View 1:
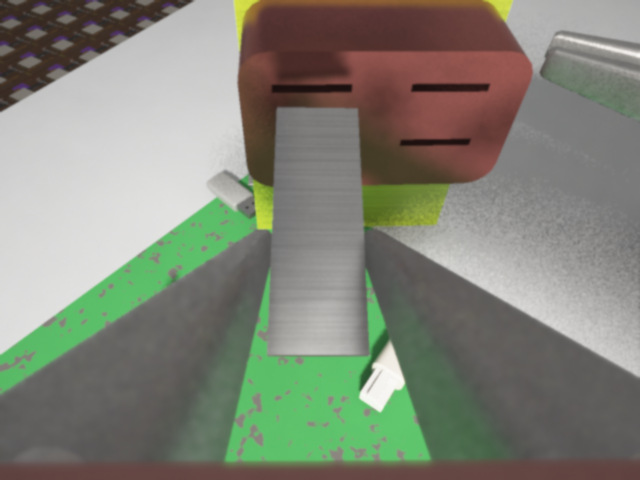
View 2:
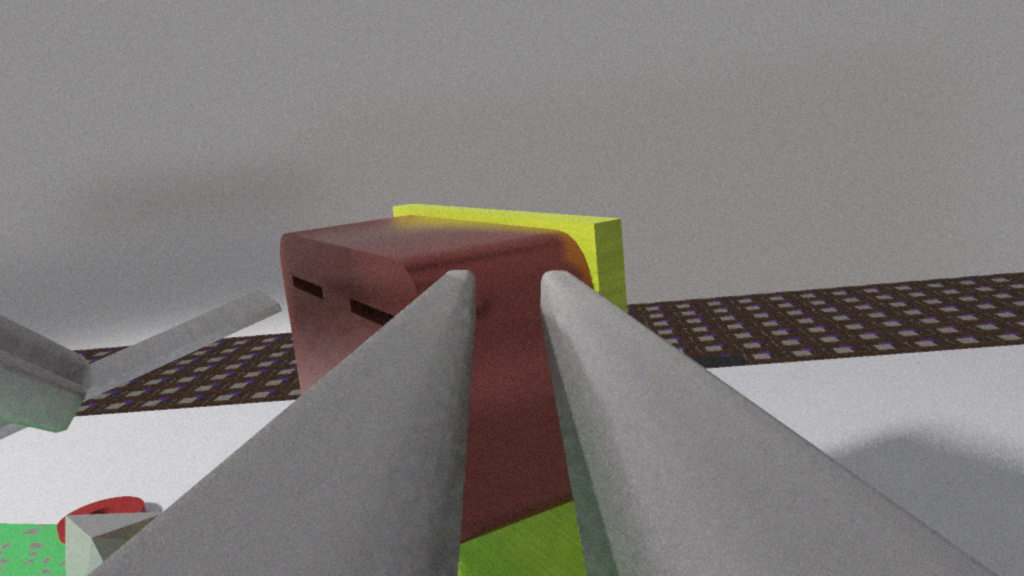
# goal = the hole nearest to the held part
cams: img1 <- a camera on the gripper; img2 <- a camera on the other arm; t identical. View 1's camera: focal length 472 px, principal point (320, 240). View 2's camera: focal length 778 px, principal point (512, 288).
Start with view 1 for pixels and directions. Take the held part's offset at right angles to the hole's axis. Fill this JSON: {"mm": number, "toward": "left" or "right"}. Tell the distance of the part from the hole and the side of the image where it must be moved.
{"mm": 1.2, "toward": "left"}
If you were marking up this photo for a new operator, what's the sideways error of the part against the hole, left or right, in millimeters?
Right, 1.2 mm
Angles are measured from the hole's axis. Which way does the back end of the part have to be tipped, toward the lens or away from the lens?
Toward the lens
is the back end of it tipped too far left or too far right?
left
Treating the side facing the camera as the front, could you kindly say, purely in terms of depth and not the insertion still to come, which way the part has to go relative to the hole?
Toward the front
